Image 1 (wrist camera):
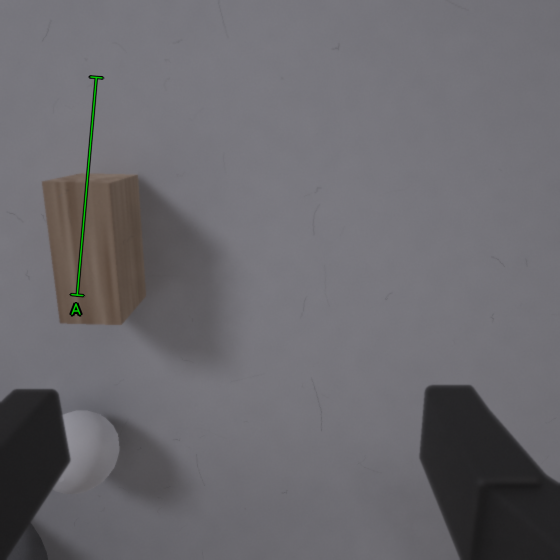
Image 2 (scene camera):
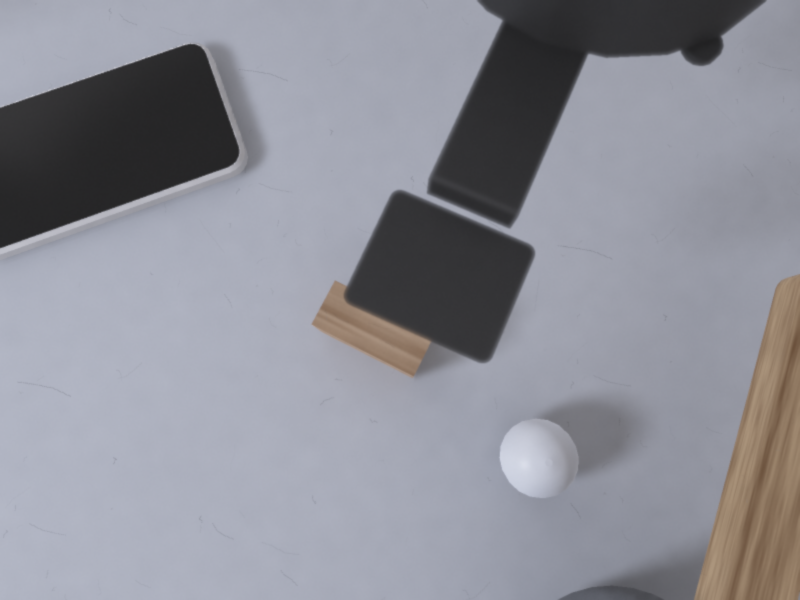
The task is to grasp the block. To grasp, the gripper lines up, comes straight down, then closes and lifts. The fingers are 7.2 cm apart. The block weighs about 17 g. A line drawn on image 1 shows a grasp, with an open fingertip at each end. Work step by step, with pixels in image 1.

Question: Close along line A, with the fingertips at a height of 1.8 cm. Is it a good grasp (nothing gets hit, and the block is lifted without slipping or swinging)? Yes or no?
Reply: Open fingertips: (77, 295) and (96, 77)
Way in: a finger hits the block at (88, 314).
Answer: No
